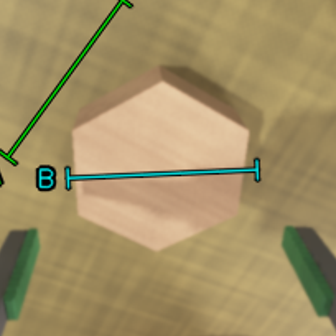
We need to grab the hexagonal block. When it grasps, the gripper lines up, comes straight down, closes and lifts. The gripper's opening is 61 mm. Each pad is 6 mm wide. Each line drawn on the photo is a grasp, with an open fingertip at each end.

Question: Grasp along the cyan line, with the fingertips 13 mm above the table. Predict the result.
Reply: It's held firmly, and lifts cleanly.
